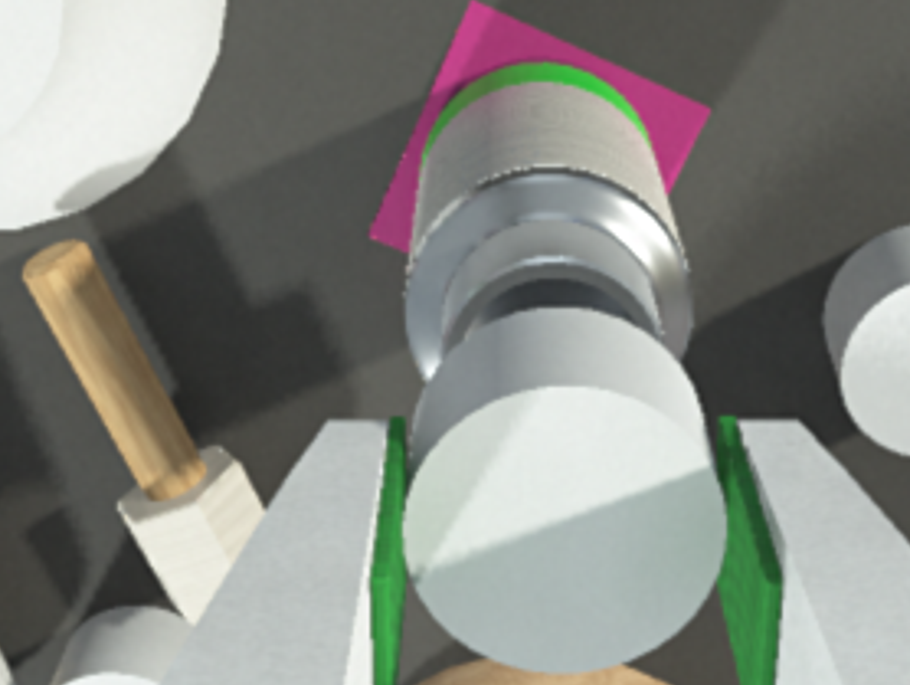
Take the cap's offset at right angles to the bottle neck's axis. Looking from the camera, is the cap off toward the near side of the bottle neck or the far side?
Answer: Far side

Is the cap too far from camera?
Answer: Yes
